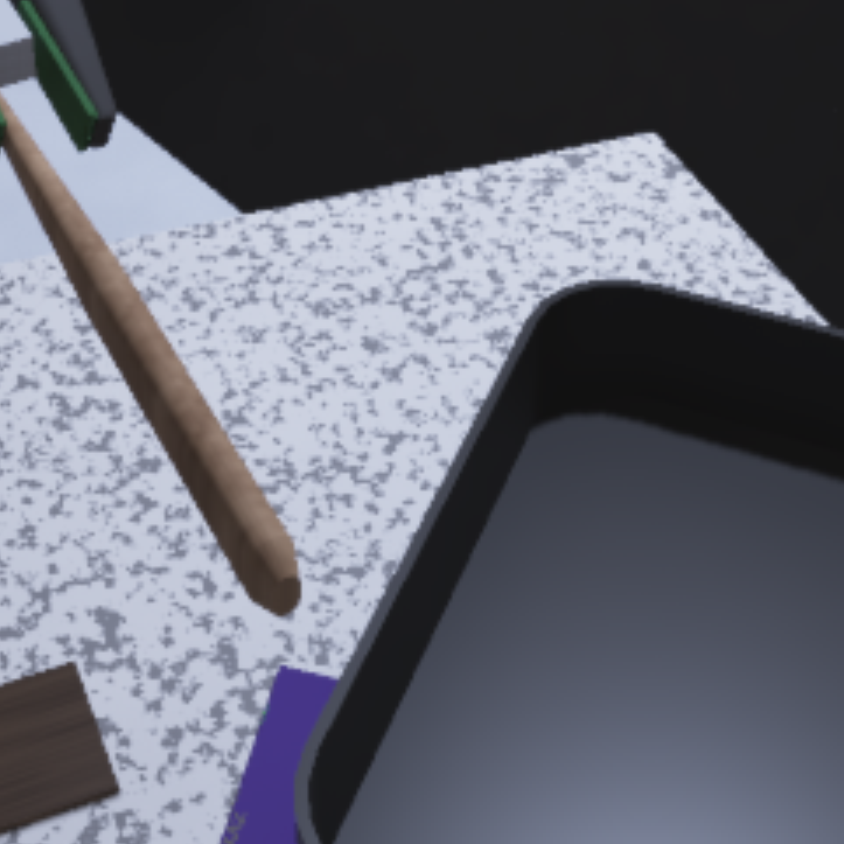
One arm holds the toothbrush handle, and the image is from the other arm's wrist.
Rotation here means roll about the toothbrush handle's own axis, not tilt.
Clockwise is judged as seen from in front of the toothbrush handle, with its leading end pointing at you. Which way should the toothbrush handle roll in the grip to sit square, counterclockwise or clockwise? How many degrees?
15.5° clockwise

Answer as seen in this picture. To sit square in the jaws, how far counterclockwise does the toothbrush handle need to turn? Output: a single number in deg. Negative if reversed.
-15.5

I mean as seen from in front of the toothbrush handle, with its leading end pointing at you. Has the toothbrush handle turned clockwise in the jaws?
No
